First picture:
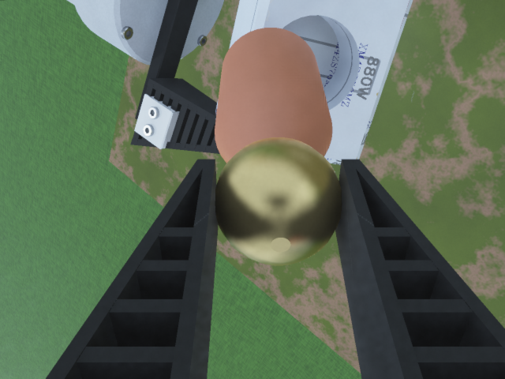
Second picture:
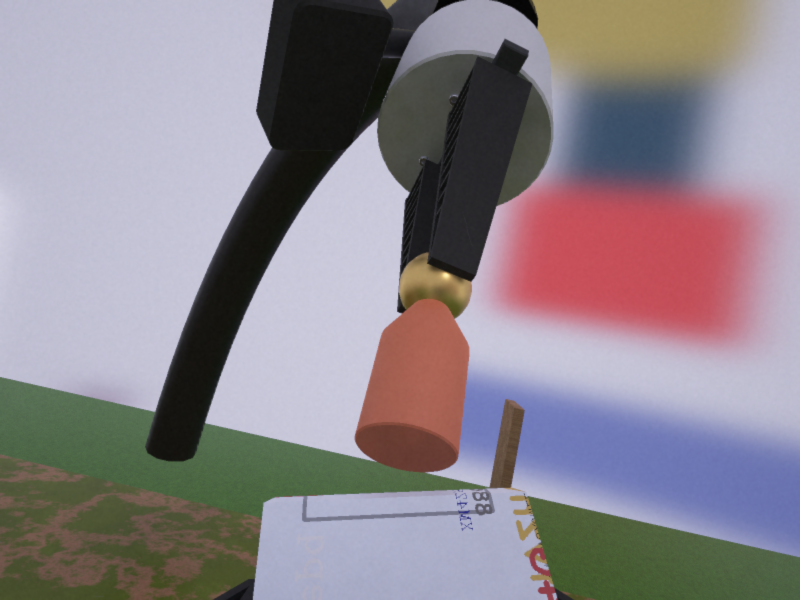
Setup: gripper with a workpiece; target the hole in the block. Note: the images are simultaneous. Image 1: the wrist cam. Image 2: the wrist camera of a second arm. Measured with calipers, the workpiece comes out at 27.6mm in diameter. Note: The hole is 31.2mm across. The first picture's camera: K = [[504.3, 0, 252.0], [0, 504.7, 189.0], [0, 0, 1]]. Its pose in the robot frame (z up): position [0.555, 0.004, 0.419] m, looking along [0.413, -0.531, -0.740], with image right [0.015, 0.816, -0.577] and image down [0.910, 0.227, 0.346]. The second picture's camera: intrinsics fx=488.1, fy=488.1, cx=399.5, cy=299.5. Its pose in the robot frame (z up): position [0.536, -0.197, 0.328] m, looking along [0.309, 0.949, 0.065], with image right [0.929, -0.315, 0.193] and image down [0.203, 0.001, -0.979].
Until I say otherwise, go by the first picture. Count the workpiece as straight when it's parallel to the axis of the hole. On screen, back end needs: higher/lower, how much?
Higher, 12.8°

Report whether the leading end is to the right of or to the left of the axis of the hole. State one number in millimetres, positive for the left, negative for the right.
16.5

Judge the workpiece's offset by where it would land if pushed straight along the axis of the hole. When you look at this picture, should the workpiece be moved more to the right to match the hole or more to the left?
right

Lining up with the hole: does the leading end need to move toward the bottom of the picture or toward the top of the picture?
Down

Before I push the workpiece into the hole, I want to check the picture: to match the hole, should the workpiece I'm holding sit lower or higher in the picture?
lower

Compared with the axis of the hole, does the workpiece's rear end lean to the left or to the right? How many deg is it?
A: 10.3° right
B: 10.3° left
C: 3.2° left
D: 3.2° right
B

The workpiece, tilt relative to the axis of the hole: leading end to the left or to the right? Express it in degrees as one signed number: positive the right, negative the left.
10.3
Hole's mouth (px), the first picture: [312, 67]
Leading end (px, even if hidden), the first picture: [269, 74]
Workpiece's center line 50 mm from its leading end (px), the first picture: [276, 175]
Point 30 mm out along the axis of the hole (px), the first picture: [345, 88]
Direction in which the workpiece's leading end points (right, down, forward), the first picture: [0.00, -0.60, 0.80]
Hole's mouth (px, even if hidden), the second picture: [391, 524]
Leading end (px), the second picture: [405, 450]
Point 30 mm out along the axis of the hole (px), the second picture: [383, 425]
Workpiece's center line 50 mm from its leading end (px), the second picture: [431, 307]
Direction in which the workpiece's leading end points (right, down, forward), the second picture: [-0.18, 0.74, -0.65]
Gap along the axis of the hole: 12.2 mm
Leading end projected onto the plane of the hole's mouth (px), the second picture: [410, 495]
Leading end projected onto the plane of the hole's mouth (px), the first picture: [261, 66]
